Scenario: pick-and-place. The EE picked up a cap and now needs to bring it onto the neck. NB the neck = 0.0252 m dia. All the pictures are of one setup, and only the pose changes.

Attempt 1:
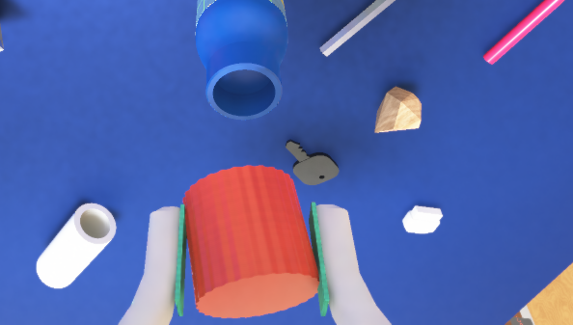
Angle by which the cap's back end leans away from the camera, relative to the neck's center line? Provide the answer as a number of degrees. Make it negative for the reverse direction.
10
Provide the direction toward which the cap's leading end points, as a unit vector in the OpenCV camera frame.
[-0.13, -0.78, 0.62]

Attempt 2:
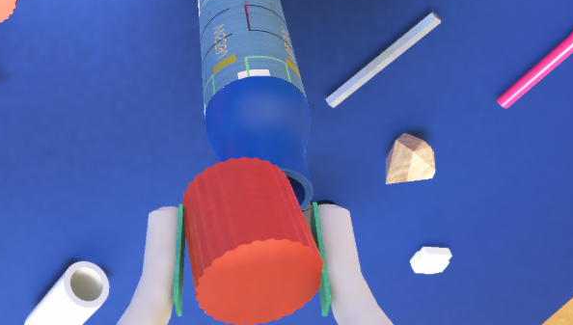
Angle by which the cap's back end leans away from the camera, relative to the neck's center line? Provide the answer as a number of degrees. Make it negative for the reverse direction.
-7
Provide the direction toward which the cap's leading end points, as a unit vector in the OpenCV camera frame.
[-0.14, -0.55, 0.83]

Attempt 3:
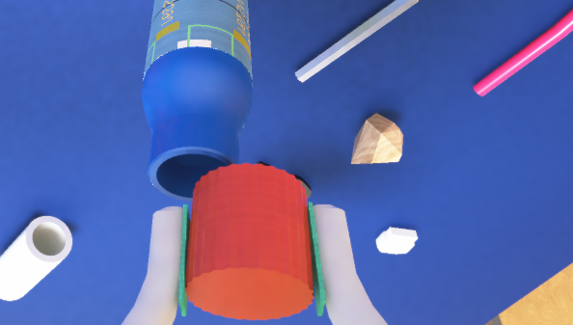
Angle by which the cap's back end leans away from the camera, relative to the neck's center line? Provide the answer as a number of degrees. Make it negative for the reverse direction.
1
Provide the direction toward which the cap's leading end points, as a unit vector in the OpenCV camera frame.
[0.07, -0.74, 0.67]

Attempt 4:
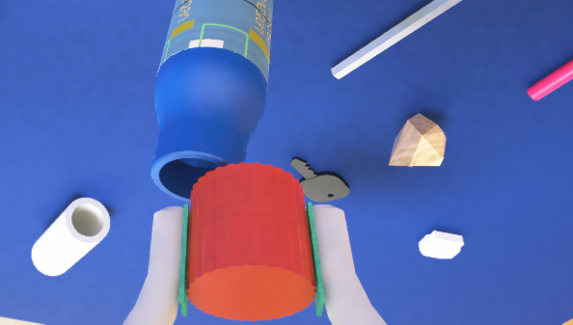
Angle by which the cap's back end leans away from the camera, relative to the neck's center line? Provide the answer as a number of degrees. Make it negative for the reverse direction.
-3
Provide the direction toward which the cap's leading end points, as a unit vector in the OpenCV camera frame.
[0.03, -0.72, 0.70]

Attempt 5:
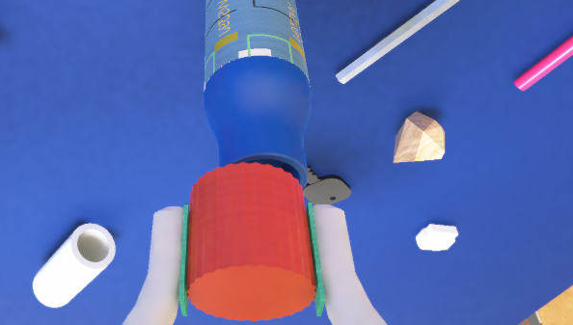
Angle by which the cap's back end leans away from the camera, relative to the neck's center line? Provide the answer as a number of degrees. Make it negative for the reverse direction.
0
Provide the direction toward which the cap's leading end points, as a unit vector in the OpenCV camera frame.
[0.02, -0.72, 0.69]
